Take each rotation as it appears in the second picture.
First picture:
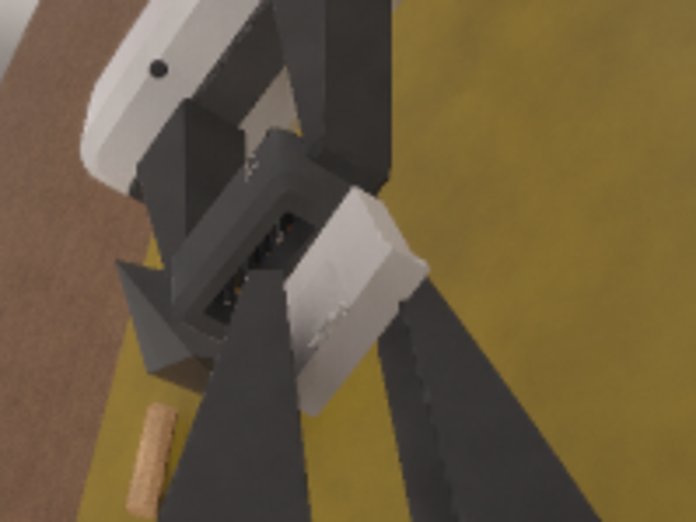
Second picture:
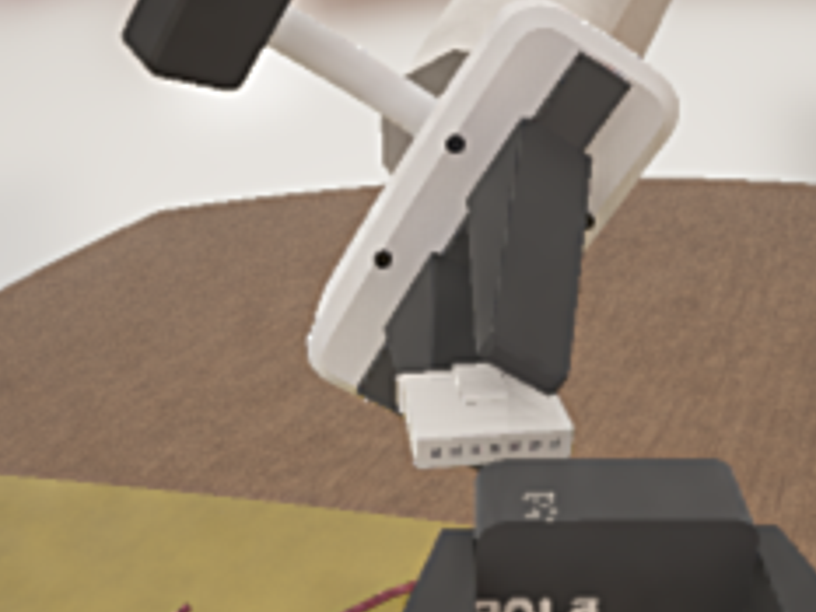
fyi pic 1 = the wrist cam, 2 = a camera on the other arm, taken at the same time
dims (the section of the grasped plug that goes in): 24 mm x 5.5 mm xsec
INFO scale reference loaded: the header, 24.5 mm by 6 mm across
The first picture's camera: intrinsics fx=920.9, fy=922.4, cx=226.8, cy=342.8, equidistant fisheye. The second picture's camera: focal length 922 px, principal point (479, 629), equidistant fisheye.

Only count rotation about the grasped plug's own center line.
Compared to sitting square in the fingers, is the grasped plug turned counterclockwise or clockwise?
counterclockwise

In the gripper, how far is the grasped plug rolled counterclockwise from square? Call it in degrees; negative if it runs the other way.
31
